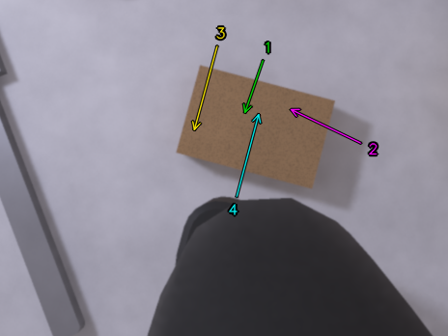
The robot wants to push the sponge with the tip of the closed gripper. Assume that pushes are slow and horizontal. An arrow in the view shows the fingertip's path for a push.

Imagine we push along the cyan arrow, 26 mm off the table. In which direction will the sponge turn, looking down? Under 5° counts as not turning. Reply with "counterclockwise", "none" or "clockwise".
none
